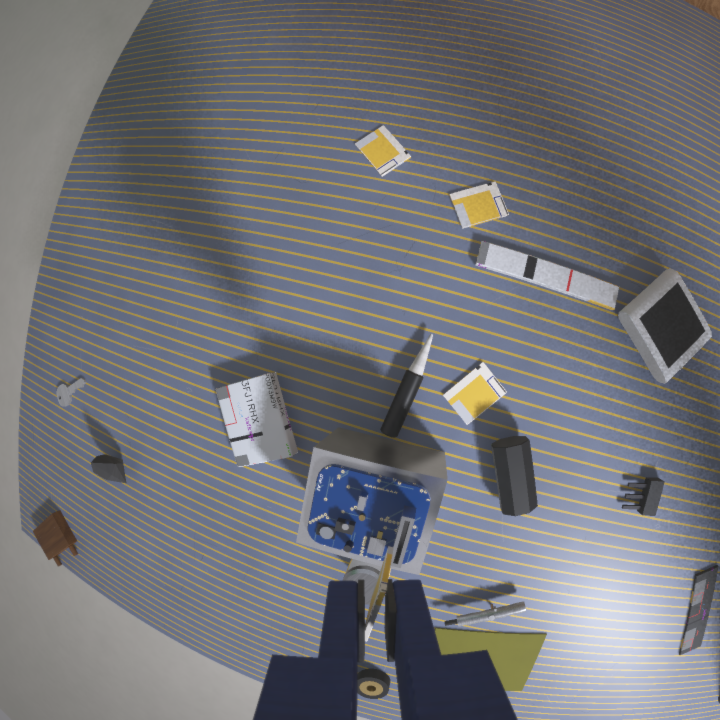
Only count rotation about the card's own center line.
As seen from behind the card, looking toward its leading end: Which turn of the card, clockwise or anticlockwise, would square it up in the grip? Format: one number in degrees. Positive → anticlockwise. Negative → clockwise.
14
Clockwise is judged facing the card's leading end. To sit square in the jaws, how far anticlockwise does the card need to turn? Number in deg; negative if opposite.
-14
